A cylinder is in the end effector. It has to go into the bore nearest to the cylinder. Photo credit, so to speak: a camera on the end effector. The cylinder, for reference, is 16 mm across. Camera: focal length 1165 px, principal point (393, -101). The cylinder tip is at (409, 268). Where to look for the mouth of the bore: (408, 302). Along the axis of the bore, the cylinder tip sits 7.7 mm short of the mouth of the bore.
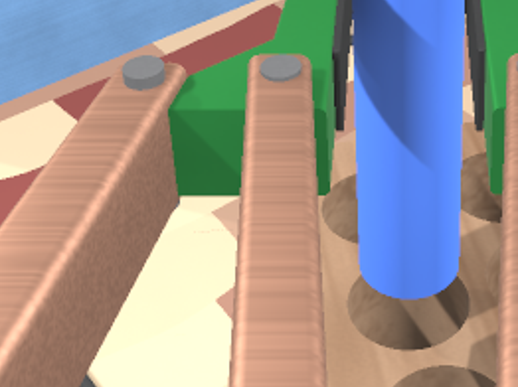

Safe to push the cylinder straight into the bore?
Yes. It's lined up and straight, so guide it straight in.
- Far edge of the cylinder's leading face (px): (408, 238)
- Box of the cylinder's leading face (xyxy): [367, 239, 450, 298]
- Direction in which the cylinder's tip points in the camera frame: [0.01, 0.90, 0.44]
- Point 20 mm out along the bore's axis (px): (407, 207)
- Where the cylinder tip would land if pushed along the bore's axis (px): (409, 303)
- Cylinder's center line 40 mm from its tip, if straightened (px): (407, 60)
